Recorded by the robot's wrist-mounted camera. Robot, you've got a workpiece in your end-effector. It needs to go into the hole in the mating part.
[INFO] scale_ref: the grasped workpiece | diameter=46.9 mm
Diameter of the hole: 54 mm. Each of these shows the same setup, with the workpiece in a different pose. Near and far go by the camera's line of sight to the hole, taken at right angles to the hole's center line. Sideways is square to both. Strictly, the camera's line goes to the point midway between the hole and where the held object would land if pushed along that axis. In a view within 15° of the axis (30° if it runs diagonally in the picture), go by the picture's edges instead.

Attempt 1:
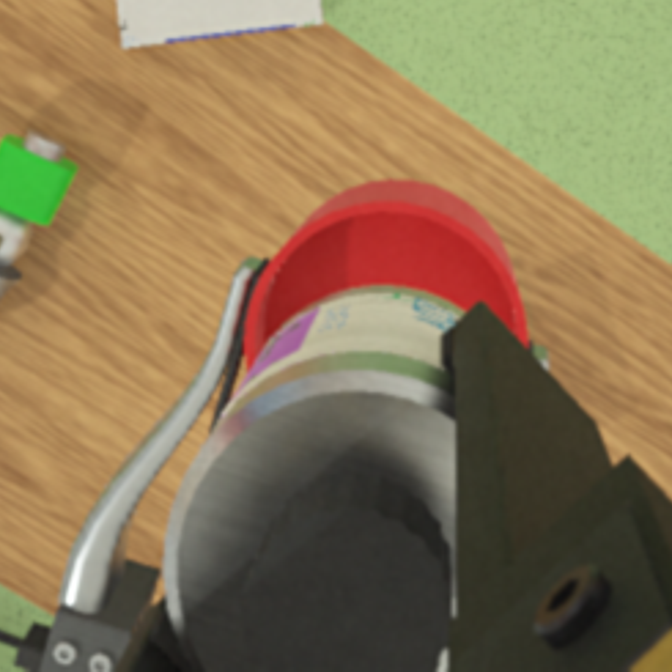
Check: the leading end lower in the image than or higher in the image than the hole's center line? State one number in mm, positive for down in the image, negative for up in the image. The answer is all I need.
1.6
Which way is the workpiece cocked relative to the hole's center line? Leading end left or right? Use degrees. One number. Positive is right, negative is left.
0
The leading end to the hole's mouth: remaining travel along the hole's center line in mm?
Hard to tell from nearly end-on: roughly 38 to 68 mm. A side view would help.

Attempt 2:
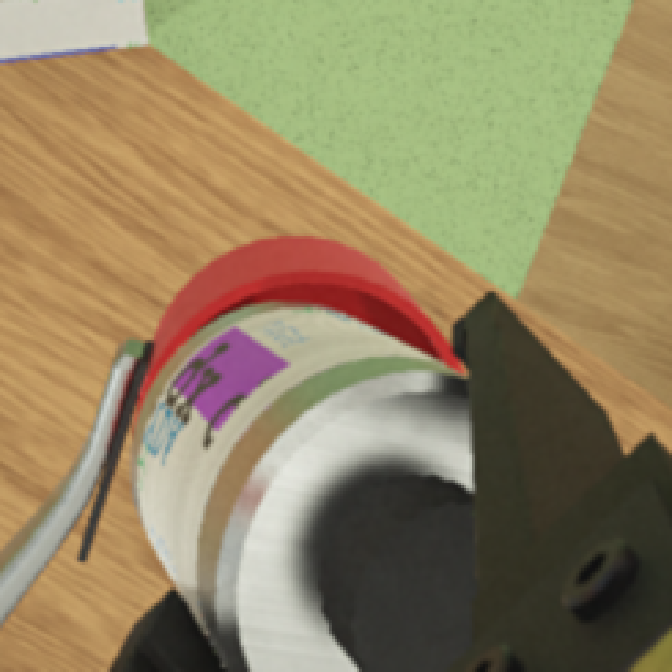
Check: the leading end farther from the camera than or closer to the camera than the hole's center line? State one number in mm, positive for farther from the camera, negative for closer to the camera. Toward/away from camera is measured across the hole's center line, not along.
-3.5
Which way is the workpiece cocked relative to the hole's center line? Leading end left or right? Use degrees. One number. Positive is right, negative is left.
-13
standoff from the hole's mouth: 8.5 mm

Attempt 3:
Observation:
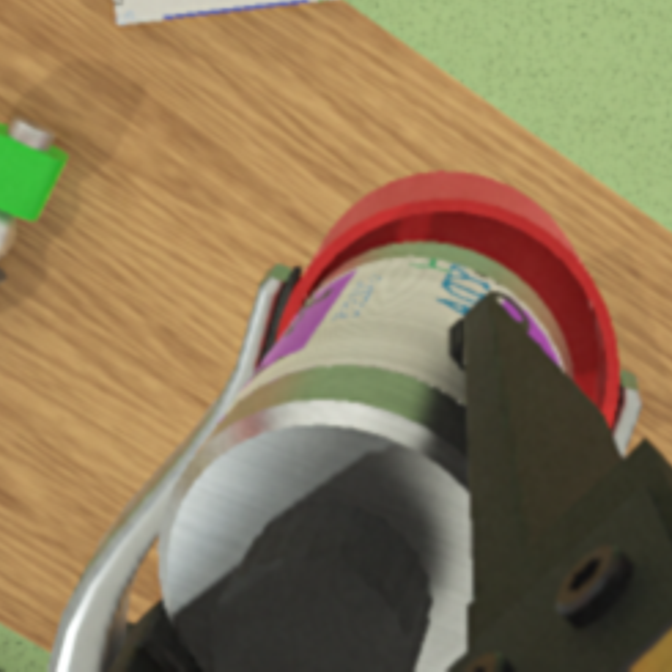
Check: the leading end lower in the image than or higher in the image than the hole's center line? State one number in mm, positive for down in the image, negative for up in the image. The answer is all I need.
-0.8
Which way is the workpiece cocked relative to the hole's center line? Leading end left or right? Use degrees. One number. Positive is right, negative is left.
10
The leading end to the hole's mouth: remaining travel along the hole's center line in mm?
Hard to tell from nearly end-on: roughly 0 to 17 mm. A side view would help.

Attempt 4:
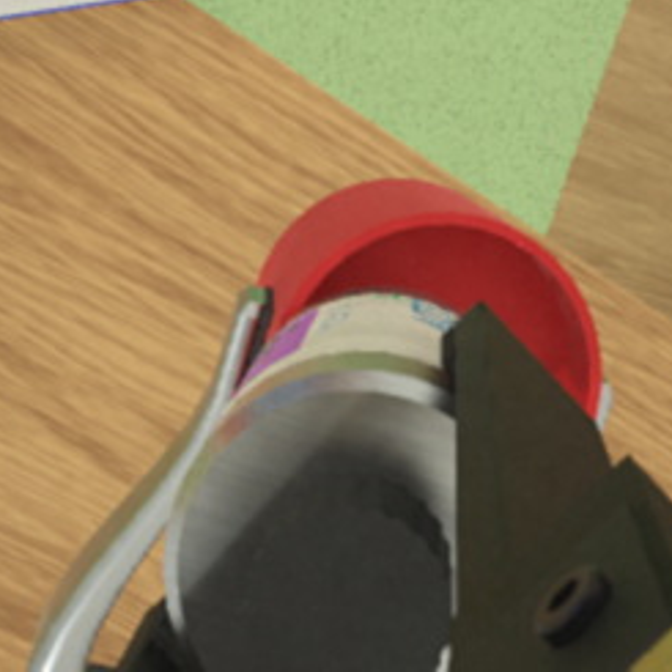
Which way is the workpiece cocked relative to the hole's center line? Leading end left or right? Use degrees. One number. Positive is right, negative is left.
9
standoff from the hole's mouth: 4.9 mm

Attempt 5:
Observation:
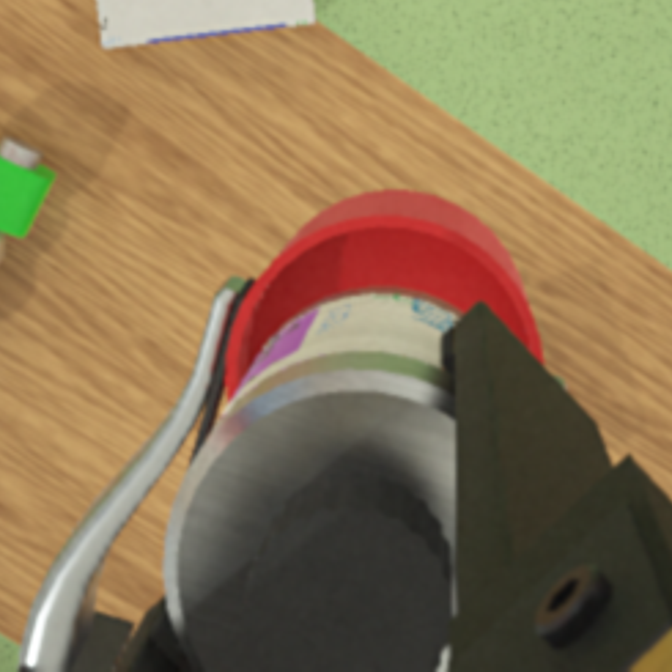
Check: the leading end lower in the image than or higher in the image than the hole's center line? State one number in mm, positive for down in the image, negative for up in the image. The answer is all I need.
2.9
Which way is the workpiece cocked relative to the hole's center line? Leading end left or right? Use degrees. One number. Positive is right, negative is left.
0
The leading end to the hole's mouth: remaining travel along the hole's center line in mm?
Hard to tell from nearly end-on: roughly 9 to 36 mm. A side view would help.

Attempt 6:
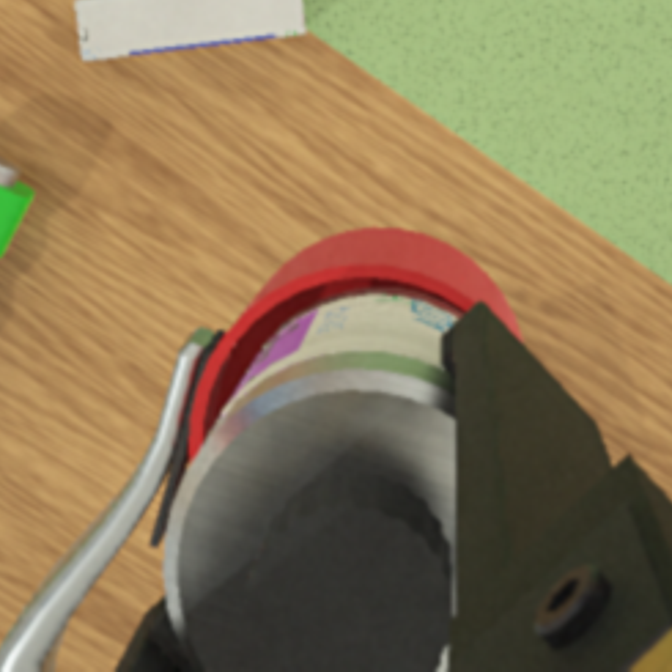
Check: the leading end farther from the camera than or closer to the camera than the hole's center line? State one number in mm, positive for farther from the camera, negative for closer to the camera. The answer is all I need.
-2.6
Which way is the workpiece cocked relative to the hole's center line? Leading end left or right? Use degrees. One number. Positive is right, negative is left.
0
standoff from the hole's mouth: 0.2 mm
